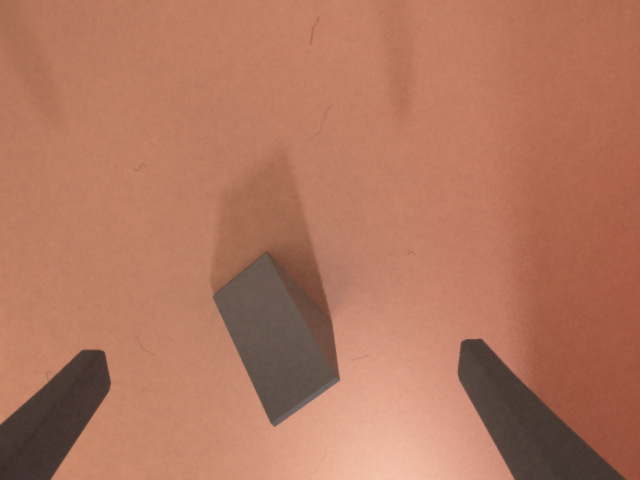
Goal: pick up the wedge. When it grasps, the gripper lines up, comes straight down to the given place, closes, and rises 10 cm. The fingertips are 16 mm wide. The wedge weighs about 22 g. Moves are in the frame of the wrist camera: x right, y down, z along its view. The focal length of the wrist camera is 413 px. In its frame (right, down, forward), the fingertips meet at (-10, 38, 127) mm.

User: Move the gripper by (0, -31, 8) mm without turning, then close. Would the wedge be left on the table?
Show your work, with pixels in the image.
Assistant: Open fingertips: (120, 265) and (449, 258)
Their height above the table: 24 mm
Way in: clear.
Between the pads: nothing. They close 15 mm to the side of it.
Answer: Yes
